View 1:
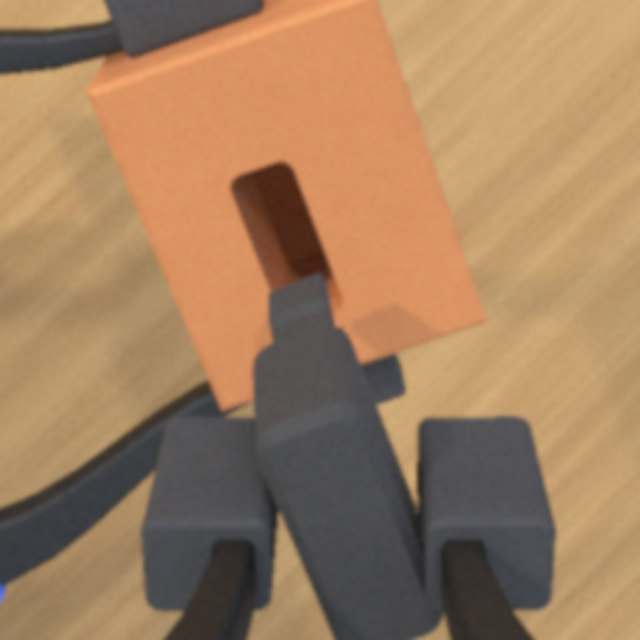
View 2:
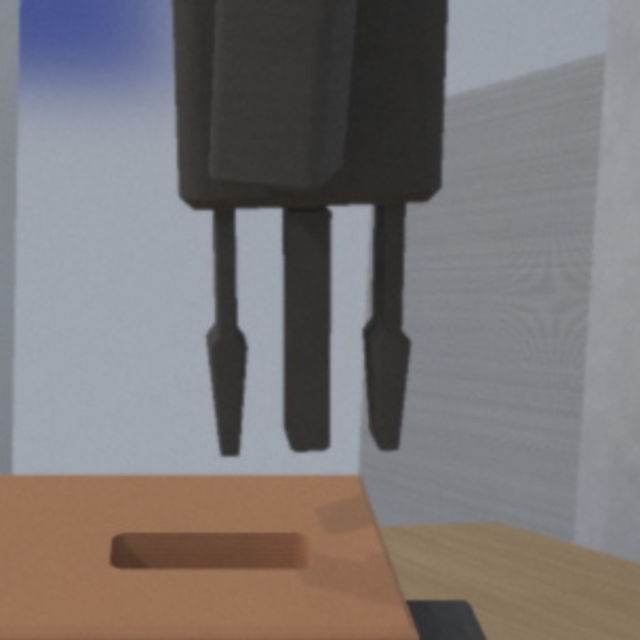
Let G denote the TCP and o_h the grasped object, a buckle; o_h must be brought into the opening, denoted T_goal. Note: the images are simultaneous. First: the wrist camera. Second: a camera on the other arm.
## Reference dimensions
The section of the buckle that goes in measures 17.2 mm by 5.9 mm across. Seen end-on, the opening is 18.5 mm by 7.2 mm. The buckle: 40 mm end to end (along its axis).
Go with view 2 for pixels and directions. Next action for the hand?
Swing the buckle's back end 2.2° right and 3.1° closer to the camera, pivoting on its tip. Shift the buckle 8.2 mm left and 1.3 mm closer to the camera. Then slide it straight in.
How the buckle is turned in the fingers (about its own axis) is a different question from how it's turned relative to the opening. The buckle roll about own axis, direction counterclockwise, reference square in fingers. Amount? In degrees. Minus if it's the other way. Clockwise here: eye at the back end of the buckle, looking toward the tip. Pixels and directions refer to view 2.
20.0
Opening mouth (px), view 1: (287, 245)
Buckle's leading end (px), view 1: (321, 348)
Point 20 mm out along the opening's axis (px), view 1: (286, 317)
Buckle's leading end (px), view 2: (306, 442)
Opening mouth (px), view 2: (211, 550)
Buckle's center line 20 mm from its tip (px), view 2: (306, 216)
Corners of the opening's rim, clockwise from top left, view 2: (112, 532), (308, 532), (316, 569), (108, 569)
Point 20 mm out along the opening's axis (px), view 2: (214, 341)
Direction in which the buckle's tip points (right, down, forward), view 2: [0.03, 0.95, 0.32]
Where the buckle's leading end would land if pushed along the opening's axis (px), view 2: (301, 547)
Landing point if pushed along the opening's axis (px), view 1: (319, 310)
